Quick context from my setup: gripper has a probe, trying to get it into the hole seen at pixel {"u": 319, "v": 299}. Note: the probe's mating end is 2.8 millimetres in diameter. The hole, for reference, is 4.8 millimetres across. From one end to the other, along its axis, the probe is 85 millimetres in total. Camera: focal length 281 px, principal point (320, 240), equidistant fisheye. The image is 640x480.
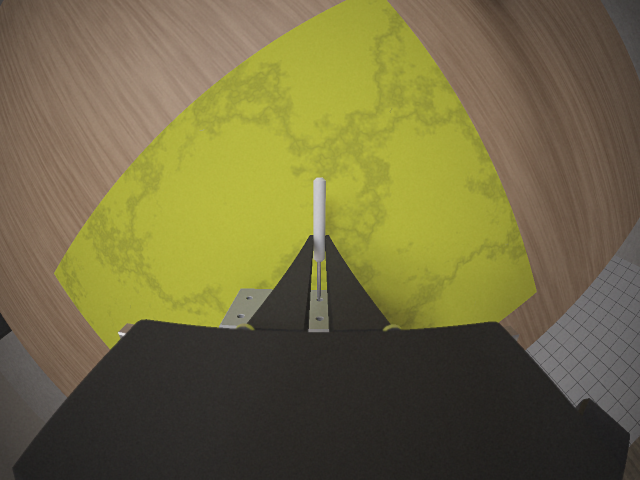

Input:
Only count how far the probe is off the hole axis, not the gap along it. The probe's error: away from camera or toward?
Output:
Toward the camera.
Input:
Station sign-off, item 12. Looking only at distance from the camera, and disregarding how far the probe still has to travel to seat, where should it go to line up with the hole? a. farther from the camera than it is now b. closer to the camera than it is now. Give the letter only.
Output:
a
